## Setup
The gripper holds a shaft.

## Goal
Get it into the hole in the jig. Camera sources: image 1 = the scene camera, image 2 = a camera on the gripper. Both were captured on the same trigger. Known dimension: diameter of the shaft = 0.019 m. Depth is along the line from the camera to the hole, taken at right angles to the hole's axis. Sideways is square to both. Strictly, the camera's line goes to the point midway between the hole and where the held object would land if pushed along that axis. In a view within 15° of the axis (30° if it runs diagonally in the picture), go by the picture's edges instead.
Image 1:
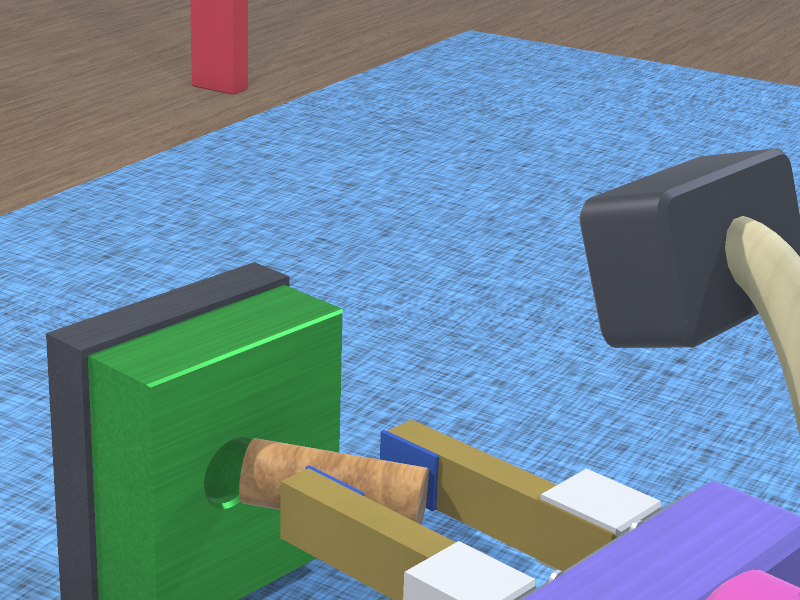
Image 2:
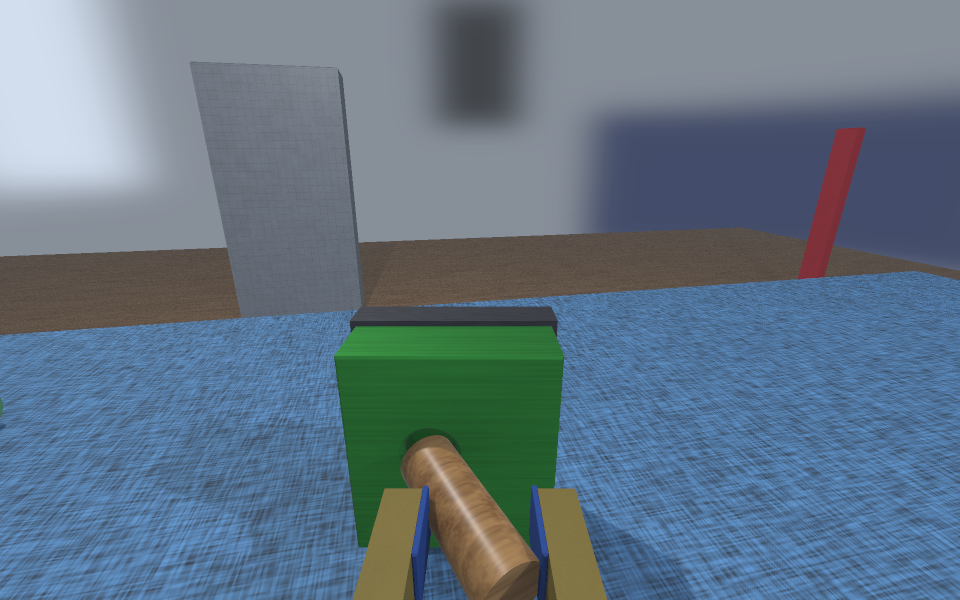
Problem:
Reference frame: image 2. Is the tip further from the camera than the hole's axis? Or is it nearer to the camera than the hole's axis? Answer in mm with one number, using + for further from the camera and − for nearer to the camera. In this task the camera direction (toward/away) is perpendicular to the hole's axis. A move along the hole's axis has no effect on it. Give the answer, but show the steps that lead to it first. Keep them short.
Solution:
Image 2: tip at (427, 459), hole at (430, 454)
Image 1: tip at (249, 470), hole at (232, 473)
Let g be the gap along the axis, d the offset away from image 2's camera, and s the offset to the right in image 2
s ≈ -0.7 mm
In image 2 it looks 1.8 mm out along the axis: 0.64 g + 0.77 d = 1.8
In image 1 it looks -2.8 mm across the axis (down is positive): 0.87 d - 0.5 s = -2.8
Solving: g = 7.2 mm, d = -3.6 mm
=> -3.6
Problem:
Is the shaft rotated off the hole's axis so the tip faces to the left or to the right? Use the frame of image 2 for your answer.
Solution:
left
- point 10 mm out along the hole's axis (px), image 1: (256, 485)
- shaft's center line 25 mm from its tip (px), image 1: (333, 485)
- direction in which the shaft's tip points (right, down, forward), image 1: [-0.97, -0.15, 0.16]
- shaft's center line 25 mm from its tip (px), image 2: (462, 514)
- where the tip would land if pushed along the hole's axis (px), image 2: (429, 445)
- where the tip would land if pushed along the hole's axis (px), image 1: (232, 462)
